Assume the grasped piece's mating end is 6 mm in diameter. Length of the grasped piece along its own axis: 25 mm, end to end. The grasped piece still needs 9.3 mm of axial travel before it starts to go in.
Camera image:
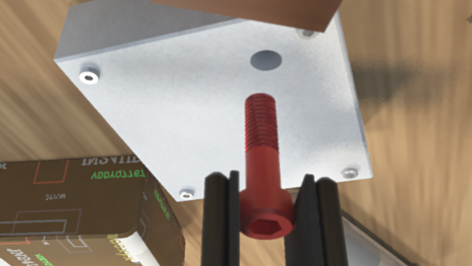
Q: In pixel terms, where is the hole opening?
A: [266, 60]
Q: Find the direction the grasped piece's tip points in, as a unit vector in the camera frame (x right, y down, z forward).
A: [0.05, -0.70, 0.72]
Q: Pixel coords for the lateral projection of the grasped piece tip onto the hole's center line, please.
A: [268, 98]
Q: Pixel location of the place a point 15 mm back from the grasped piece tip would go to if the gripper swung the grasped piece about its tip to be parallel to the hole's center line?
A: [262, 174]
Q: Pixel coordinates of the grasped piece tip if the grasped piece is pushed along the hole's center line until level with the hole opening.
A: [258, 64]
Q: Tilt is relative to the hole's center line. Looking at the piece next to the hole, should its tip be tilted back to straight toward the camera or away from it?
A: Its tip should be tilted back toward the camera.
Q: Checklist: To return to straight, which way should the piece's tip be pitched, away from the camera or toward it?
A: The tip should be pitched 5.9° toward the camera.
